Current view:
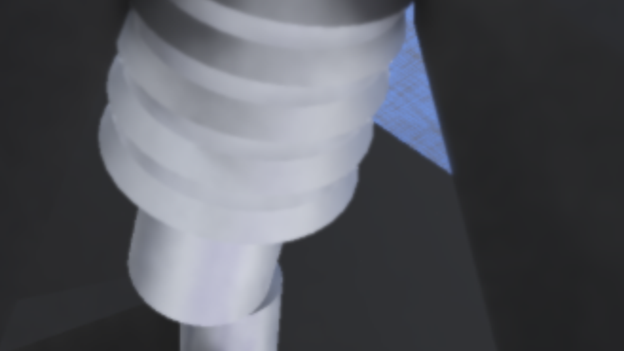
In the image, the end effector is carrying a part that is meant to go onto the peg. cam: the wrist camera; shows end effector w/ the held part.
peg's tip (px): [231, 276]
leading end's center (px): [199, 268]
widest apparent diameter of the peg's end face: 101 px
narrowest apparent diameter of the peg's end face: 77 px
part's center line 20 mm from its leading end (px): [226, 164]
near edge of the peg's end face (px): [231, 317]
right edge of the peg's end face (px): [282, 277]
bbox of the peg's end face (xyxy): [180, 239, 281, 317]
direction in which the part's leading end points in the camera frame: [-0.22, 0.85, 0.48]
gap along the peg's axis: 2 mm
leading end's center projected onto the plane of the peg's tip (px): [199, 276]
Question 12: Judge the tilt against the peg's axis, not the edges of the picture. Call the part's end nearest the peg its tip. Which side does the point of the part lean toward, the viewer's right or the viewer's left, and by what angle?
The viewer's left, 9°
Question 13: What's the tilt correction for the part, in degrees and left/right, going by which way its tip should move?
9° right
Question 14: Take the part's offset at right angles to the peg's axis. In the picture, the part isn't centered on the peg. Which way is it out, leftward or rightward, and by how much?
Leftward, 5 mm
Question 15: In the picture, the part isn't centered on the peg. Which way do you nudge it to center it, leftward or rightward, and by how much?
Rightward, 5 mm
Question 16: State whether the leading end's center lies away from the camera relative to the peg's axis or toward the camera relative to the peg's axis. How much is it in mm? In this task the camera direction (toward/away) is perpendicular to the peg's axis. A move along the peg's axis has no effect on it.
0 mm
